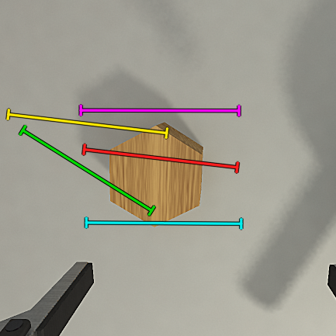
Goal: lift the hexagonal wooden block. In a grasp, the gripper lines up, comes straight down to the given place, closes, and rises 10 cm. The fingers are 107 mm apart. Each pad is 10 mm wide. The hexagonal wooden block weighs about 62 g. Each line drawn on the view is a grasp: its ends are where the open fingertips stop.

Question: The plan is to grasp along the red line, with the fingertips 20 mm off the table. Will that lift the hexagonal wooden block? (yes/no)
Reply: yes
